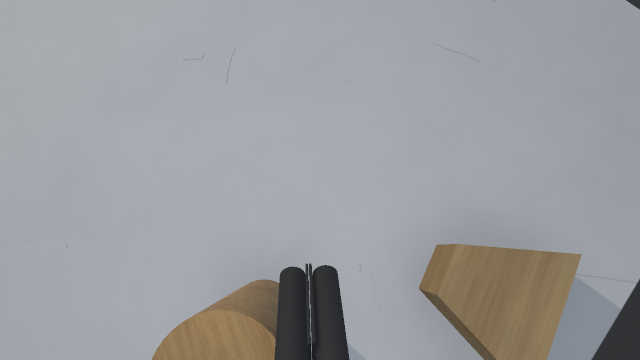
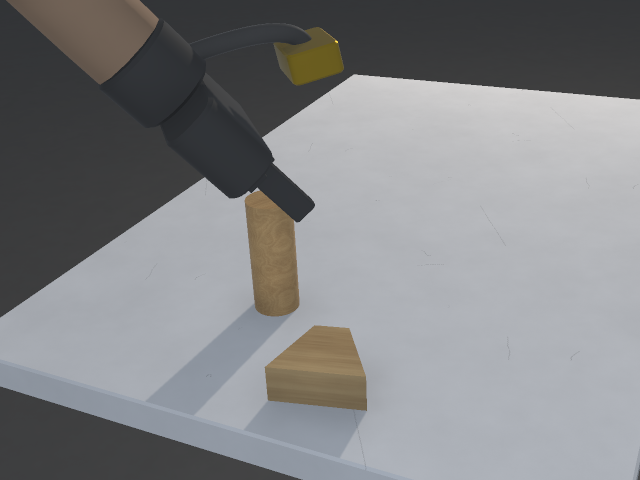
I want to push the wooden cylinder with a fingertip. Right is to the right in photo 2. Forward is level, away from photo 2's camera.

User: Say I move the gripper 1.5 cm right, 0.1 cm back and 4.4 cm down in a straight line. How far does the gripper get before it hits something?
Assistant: About 1.2 cm
